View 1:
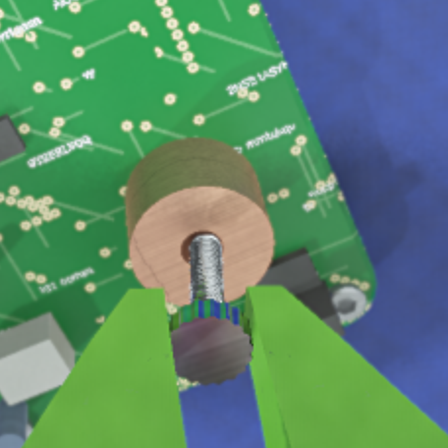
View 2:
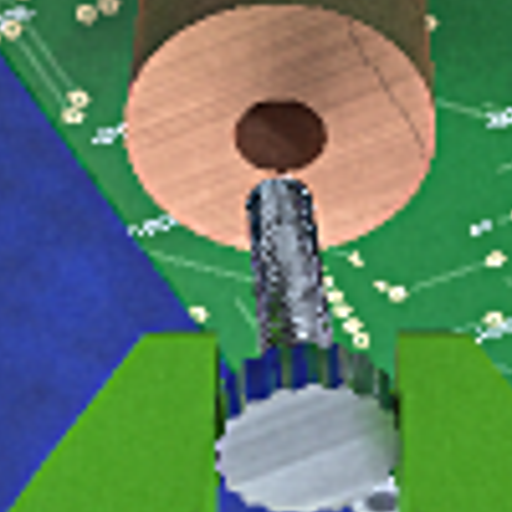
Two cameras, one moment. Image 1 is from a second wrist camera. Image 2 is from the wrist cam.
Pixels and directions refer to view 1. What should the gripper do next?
Swing the grasped piece's back end 5.3° right, pivoting on its leading end. Shift the grasped piece 0.5 mm left and 2.2 mm away from the camera. Then push it straight in.
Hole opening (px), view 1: (202, 249)
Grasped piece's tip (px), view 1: (205, 247)
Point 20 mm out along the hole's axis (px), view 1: (220, 348)
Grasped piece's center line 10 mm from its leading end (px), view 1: (207, 296)
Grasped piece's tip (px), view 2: (279, 201)
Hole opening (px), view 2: (280, 136)
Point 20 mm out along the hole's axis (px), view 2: (275, 385)
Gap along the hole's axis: 3.1 mm
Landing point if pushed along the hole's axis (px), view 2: (279, 166)
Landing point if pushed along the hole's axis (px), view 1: (203, 233)
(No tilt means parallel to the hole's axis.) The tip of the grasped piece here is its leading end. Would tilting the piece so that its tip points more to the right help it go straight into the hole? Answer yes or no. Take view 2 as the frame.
yes
